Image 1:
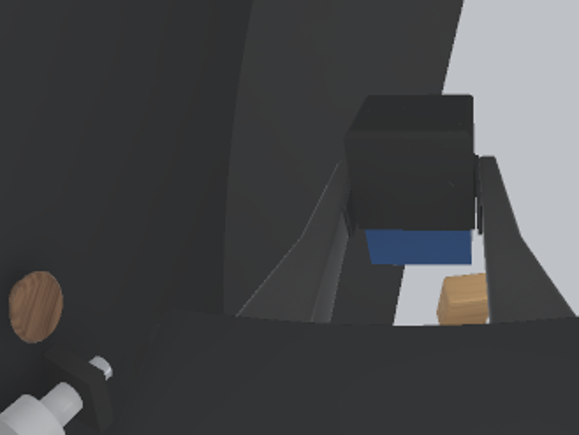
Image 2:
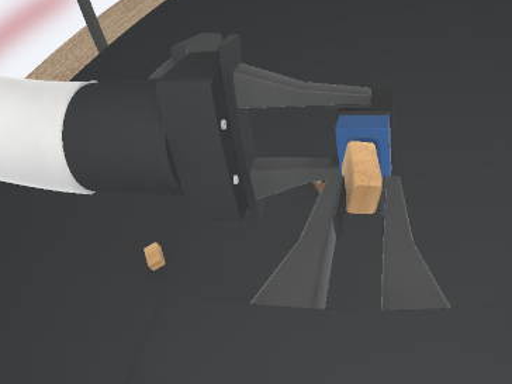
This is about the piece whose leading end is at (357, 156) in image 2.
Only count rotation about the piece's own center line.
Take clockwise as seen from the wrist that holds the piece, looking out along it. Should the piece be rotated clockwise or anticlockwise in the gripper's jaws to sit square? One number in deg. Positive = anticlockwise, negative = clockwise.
17

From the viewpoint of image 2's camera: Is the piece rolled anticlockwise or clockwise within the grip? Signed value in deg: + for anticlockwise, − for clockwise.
-17

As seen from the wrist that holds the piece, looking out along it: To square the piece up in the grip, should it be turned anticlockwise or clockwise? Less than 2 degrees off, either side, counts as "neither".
Anticlockwise

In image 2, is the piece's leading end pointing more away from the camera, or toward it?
Away
